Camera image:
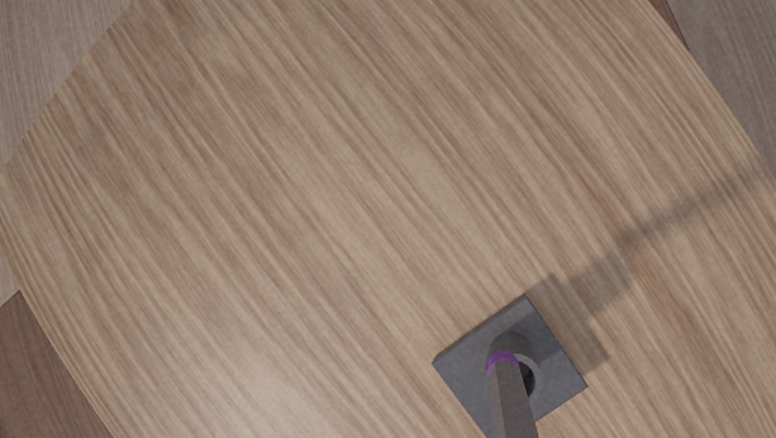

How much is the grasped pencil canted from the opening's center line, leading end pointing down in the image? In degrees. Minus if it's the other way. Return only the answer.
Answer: -4
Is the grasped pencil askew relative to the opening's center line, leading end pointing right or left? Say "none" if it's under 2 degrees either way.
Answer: left
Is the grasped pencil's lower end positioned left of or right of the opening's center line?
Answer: left
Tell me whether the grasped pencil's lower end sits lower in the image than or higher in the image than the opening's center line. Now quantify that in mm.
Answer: higher, 10.1 mm
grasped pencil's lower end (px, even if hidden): (502, 364)
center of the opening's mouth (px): (513, 382)
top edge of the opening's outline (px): (513, 360)
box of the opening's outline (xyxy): [491, 361, 535, 403]
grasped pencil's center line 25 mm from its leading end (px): (507, 386)
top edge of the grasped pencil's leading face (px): (502, 352)
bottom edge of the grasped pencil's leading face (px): (502, 375)
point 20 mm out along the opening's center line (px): (514, 396)
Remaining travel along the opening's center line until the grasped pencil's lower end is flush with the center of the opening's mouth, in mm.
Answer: Can't tell exactly when looking along the axis: about 0 to 21 mm. A side view would settle it.
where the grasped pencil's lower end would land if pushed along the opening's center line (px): (502, 356)
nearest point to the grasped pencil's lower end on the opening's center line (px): (513, 391)
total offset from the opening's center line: 10.9 mm
